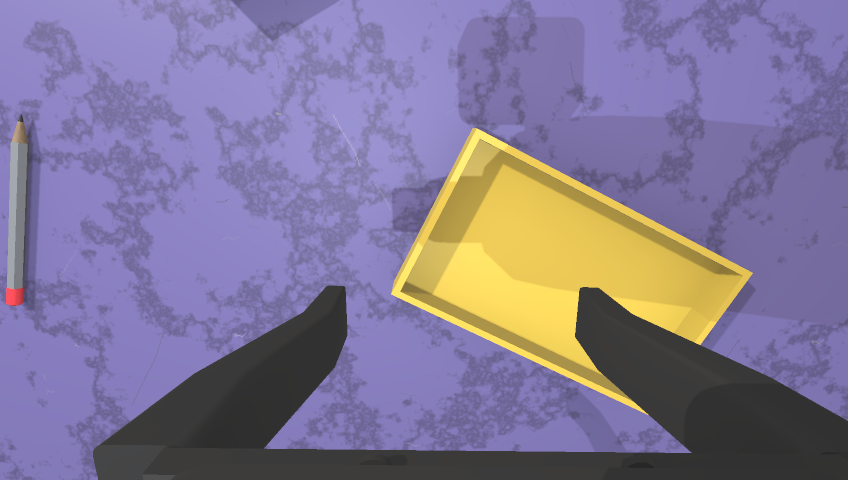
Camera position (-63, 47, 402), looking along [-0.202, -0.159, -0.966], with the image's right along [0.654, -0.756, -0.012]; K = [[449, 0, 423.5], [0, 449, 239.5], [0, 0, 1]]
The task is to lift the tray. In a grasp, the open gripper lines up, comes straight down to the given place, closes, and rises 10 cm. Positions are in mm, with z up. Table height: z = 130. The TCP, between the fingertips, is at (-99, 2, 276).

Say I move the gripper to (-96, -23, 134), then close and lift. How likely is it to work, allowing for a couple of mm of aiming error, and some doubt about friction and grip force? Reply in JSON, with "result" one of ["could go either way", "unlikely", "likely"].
{"result": "unlikely"}

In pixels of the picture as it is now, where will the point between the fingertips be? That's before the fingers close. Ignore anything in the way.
(480, 239)
